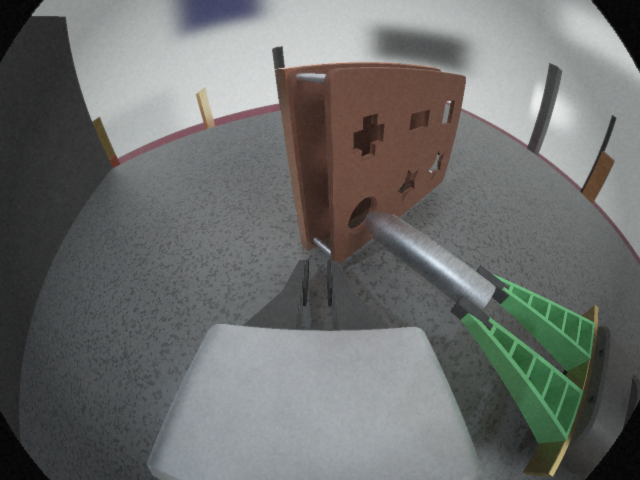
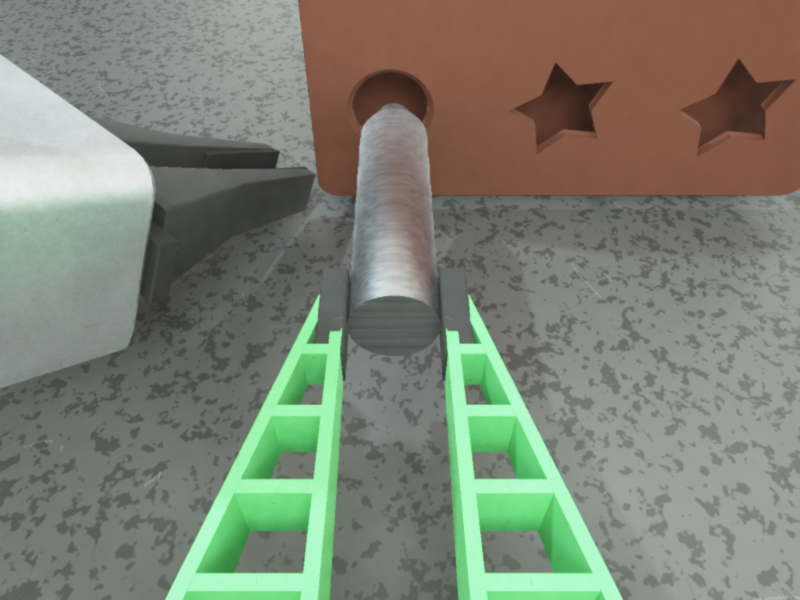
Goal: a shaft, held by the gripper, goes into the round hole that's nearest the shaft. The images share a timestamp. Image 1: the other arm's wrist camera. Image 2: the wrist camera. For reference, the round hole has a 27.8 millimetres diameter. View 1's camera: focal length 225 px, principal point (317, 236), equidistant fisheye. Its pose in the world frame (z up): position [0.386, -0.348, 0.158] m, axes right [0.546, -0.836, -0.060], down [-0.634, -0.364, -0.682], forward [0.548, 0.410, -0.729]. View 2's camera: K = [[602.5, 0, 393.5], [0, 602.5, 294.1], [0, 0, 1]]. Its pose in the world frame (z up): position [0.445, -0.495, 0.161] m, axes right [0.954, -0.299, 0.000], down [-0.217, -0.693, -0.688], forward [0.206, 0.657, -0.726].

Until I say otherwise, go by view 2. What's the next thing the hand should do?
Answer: It's lined up and straight, so push it straight in.
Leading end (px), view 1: (370, 218)
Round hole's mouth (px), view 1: (363, 215)
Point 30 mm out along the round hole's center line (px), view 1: (395, 237)
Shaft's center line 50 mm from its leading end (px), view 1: (426, 257)
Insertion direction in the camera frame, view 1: [-0.63, -0.54, 0.56]
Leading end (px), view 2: (393, 118)
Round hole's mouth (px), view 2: (390, 111)
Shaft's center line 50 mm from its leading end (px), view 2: (393, 205)
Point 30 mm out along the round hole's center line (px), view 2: (389, 157)
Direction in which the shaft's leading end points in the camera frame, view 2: [0.00, -0.73, 0.69]
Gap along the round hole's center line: 6 mm
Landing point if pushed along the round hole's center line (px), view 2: (393, 110)
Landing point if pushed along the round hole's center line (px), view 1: (364, 214)
